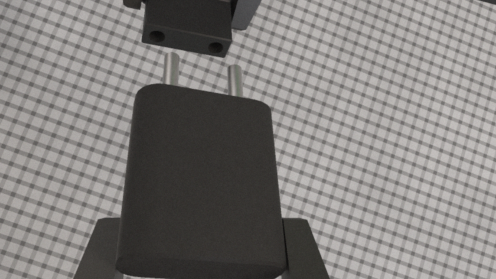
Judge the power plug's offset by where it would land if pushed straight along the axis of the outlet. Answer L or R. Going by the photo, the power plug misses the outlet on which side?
R

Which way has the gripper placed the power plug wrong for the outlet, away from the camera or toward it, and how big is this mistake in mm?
Toward the camera, 4.2 mm.

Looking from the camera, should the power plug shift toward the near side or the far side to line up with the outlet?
Far side

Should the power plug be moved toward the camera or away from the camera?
away from the camera

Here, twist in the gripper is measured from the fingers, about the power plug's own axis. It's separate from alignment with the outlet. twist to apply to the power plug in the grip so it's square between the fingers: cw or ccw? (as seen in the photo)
ccw

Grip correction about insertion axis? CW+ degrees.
-15°

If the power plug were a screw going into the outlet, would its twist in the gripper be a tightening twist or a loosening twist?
It would be a tightening twist of 15 degrees.
